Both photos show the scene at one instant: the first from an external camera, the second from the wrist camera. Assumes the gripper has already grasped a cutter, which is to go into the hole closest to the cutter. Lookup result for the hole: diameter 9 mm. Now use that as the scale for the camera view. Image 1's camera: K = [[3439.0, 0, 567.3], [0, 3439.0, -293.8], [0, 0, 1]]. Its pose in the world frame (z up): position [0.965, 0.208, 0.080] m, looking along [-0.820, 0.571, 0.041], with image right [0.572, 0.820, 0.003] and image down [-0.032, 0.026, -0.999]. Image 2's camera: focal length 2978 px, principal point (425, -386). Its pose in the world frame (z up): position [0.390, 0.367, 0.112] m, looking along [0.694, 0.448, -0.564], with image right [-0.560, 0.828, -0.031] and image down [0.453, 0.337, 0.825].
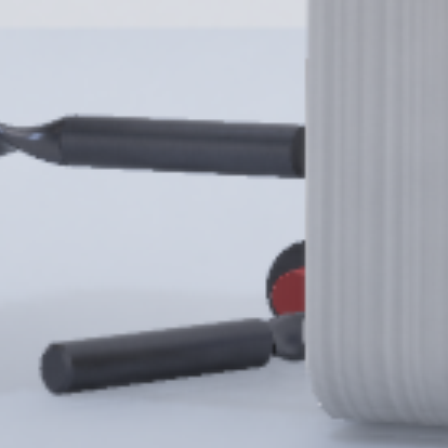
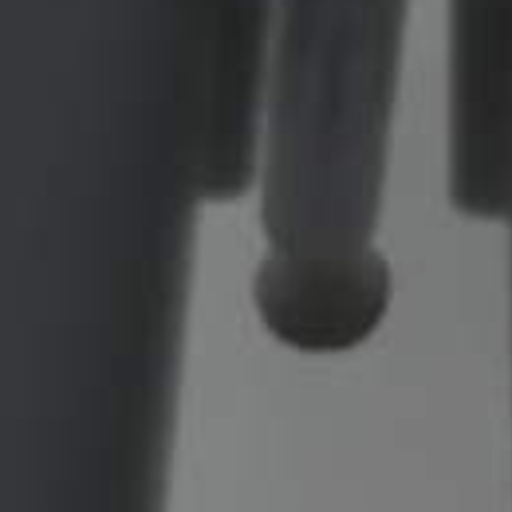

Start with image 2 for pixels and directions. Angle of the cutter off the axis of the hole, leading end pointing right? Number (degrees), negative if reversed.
-5

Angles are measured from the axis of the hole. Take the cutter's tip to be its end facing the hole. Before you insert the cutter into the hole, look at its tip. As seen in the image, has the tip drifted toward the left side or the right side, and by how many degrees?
The left side, 5 degrees

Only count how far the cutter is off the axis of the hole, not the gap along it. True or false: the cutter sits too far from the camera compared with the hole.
True

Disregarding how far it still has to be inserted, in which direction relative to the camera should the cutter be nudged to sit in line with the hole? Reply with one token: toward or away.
toward

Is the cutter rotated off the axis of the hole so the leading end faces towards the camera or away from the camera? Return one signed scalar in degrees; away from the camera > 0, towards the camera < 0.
1

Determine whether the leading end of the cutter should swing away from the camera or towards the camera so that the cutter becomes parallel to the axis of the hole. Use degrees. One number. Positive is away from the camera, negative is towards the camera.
-1

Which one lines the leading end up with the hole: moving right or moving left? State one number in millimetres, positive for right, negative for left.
-0.3
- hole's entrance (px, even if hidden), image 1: (358, 141)
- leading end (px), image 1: (308, 151)
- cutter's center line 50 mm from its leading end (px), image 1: (13, 137)
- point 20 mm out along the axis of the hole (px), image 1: (230, 137)
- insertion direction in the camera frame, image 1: [0.94, -0.01, -0.35]
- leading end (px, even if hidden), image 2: (319, 213)
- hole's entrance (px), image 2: (322, 285)
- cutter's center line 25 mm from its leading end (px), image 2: (335, 38)
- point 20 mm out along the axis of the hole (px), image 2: (308, 158)
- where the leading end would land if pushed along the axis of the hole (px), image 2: (324, 260)
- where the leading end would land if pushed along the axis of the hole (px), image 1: (358, 153)

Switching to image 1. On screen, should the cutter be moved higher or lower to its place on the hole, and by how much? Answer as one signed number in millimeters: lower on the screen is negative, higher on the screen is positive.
+1.7 mm

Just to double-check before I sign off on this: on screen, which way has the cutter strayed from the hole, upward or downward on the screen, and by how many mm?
Downward, 1.7 mm
